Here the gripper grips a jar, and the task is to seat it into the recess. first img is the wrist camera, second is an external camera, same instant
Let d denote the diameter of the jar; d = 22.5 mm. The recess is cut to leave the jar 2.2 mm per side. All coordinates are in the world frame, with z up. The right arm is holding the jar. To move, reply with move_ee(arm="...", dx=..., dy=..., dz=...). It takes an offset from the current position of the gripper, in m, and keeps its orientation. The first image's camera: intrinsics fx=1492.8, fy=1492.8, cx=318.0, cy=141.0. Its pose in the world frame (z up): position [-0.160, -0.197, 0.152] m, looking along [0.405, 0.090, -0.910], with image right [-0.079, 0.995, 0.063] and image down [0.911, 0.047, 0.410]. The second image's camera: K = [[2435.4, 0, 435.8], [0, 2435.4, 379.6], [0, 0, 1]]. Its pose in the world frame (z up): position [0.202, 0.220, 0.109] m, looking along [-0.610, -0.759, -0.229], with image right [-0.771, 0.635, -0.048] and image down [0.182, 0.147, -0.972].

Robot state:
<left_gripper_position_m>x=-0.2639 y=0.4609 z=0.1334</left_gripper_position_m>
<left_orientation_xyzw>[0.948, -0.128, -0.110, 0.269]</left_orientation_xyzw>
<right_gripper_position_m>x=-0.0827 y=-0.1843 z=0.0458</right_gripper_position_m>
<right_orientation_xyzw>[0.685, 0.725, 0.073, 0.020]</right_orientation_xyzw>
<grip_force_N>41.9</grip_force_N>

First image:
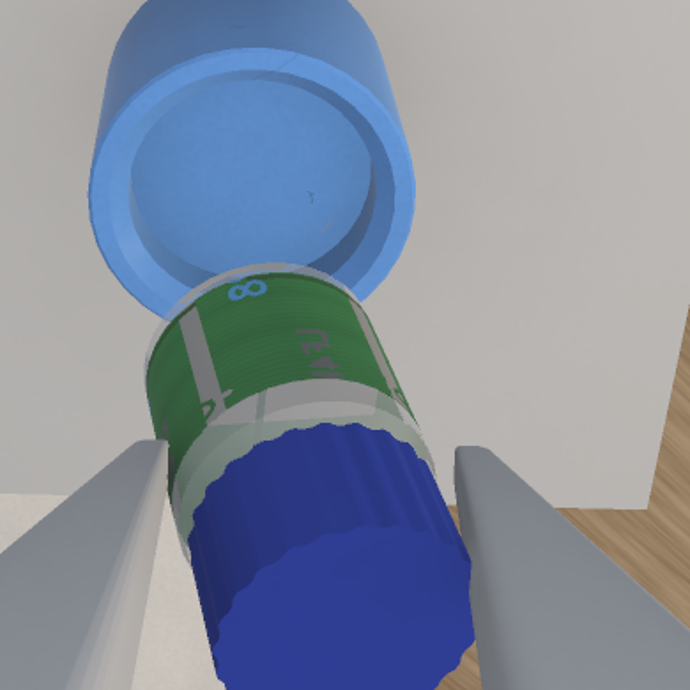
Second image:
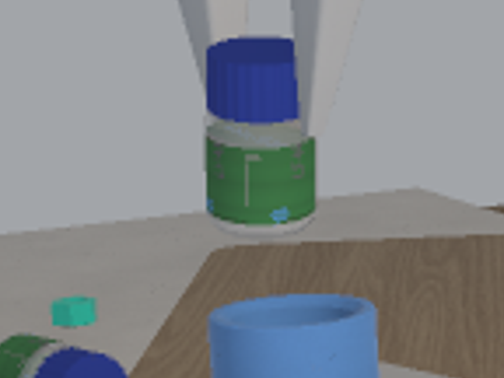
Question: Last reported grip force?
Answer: 41.9 N
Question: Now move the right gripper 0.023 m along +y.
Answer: move_ee(arm="right", dx=0.0000, dy=0.0230, dz=0.0000)
